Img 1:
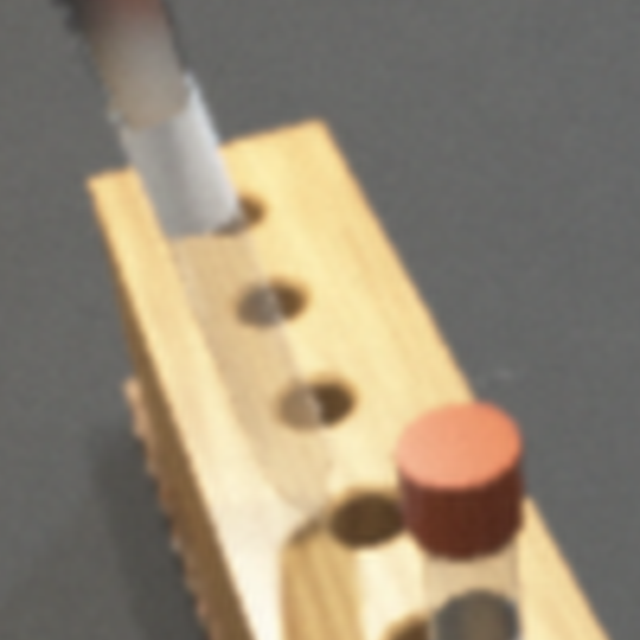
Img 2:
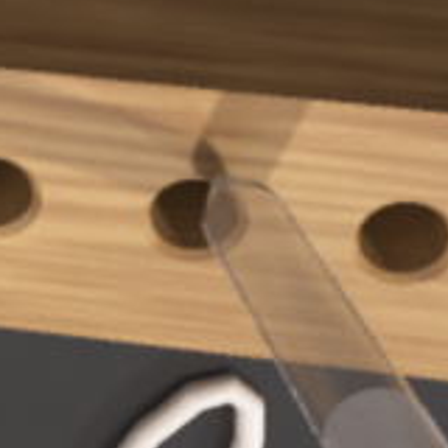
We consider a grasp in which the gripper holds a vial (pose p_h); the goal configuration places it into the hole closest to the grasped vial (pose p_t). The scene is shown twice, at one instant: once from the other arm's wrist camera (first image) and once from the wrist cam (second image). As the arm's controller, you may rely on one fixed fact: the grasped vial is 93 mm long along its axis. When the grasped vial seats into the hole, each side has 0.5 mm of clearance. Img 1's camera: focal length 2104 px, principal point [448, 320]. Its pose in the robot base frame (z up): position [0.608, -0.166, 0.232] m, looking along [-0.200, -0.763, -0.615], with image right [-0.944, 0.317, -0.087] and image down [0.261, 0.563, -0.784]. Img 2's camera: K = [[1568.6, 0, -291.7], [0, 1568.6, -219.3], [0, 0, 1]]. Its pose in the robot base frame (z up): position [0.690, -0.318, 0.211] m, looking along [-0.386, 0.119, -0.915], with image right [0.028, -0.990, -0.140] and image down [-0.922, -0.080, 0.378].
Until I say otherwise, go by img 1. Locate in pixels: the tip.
[317, 515]
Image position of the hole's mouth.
[367, 516]
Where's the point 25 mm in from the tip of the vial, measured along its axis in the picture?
[255, 359]
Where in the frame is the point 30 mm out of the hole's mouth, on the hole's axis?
[339, 329]
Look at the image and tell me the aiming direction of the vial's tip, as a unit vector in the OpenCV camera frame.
[0.26, 0.80, 0.54]
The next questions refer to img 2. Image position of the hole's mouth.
[194, 219]
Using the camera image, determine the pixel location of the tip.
[222, 182]
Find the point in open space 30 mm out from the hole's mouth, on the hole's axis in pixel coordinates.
[236, 405]
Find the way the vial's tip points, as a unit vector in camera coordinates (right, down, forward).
[0.01, -0.24, 0.97]
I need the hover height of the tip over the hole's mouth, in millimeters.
0.3
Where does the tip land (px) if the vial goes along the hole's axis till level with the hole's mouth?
[221, 181]
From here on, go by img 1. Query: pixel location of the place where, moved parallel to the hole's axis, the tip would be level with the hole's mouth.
[317, 517]
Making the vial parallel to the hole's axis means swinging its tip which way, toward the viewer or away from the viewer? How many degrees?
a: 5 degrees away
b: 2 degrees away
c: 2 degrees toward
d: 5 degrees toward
a
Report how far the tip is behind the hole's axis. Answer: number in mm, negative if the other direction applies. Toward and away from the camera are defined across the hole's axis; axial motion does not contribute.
1.2
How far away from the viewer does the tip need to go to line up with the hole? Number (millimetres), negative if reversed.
-1.2
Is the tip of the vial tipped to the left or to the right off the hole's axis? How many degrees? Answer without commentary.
10 degrees right
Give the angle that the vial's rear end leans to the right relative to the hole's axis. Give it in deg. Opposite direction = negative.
-10
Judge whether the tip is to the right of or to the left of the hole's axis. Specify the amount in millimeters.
6.2 mm left
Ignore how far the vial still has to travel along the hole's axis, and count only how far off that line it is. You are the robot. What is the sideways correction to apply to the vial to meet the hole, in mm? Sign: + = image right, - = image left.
+6.2 mm
